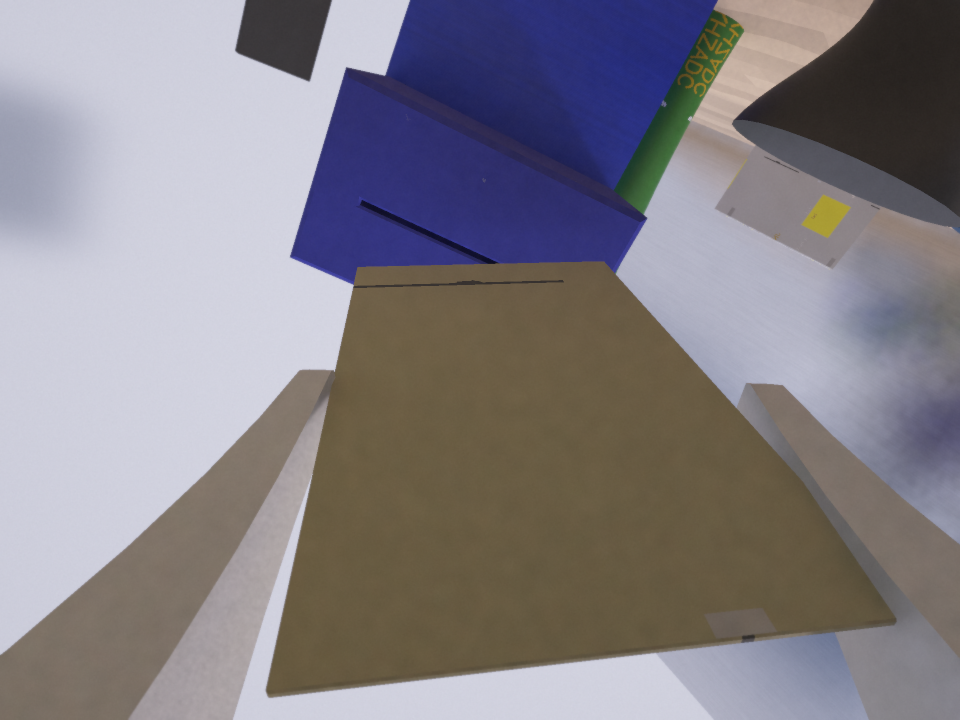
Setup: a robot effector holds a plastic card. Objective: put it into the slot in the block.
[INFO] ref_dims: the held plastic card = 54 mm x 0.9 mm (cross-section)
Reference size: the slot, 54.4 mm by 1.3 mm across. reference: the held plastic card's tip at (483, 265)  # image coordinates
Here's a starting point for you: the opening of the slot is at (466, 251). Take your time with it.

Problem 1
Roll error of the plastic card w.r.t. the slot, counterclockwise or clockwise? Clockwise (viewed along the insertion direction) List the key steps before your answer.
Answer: Across its tip, its midline runs from (364, 268) to (597, 262)
Matched to the slot, that would run from (370, 220) to (582, 304)
So it's rolled about 24° counterclockwise
Answer: counterclockwise
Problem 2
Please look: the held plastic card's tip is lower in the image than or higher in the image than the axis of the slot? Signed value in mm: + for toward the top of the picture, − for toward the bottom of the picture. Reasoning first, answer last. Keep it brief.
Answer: Tip at (483, 265), slot at (466, 251)
Gap along the axis ≈ 14.1 mm
Pushed straight in, it lands at (485, 249)
Its miss has a component of 2.3 px toward the top of the picture
Scale that way ≈ 4.08 px/mm
Offset = 2.3 / 4.08 = 0.6 mm
Answer: 0.6
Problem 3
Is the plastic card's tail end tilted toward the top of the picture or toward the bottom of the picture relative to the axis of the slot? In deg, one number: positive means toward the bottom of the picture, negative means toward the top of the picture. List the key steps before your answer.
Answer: Tip at (483, 265)
50 mm back along its center line: (529, 396)
If it were straight, that would be at (472, 370)
The difference has a component of 27.7 px toward the bottom of the picture
At about 6.48 px/mm, that's 27.7 / 6.48 = 4.3 mm
Its tail end leans asin(4.3 / 50) = 5° that way, so its tip points toward the top of the picture
Answer: 5
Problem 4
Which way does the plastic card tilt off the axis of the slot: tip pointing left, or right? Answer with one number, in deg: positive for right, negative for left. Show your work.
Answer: Tip at (483, 265)
50 mm back along its center line: (529, 396)
If it were straight, that would be at (472, 370)
The difference has a component of 57.7 px right
At about 7.39 px/mm, that's 57.7 / 7.39 = 7.8 mm
Its tail end leans asin(7.8 / 50) = 9° that way, so its tip points left
Answer: -9
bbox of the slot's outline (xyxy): [363, 202, 562, 297]
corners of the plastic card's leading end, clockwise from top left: (364, 266), (597, 261), (597, 264), (364, 270)
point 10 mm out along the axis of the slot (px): (463, 262)
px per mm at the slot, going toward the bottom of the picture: 4.1
